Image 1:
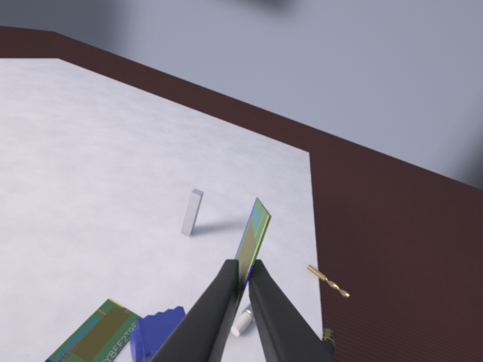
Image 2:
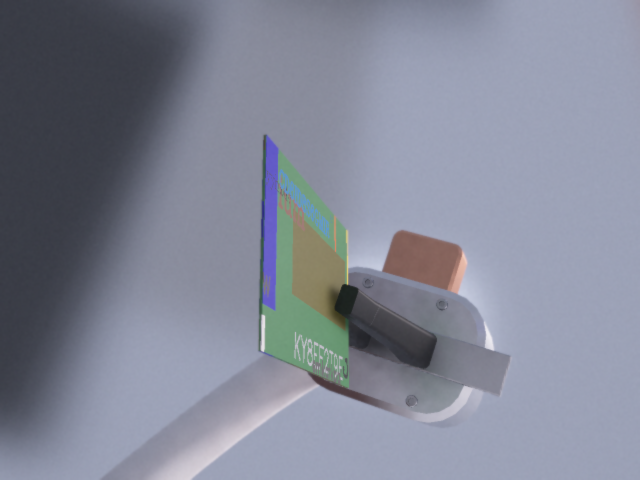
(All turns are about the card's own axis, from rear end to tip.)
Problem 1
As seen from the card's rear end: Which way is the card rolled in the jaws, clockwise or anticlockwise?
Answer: clockwise

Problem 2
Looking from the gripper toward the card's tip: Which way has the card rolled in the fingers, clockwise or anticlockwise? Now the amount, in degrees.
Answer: clockwise, 20°

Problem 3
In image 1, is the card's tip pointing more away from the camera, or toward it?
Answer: away

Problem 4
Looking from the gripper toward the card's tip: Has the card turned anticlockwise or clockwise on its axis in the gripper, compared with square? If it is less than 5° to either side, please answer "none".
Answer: clockwise
